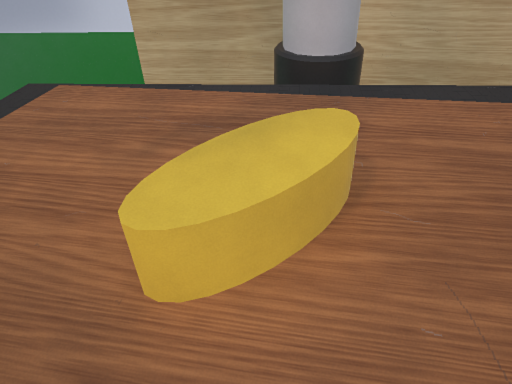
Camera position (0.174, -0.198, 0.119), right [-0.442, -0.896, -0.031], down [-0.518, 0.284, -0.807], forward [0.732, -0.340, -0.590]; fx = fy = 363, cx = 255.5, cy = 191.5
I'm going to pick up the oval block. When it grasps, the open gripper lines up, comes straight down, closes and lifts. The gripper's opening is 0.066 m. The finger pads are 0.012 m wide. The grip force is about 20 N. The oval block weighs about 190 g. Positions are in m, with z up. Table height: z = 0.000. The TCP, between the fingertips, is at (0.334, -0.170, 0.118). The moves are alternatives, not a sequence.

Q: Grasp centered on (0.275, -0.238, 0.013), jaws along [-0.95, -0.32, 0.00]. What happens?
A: A finger hits the oval block on the way in.

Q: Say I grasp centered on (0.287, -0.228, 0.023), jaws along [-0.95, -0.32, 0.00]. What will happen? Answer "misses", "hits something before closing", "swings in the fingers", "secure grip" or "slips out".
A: secure grip

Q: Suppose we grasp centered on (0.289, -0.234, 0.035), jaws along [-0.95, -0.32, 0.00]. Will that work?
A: Yes.

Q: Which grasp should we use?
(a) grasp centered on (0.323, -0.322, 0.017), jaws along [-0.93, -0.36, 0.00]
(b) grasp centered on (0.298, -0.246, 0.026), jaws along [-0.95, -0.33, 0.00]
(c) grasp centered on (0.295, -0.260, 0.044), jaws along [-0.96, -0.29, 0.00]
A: (b)

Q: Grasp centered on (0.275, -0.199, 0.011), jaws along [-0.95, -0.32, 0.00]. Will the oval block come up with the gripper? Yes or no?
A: No

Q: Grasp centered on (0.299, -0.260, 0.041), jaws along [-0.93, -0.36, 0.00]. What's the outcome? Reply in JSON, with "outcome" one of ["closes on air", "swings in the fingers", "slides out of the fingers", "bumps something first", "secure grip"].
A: {"outcome": "closes on air"}
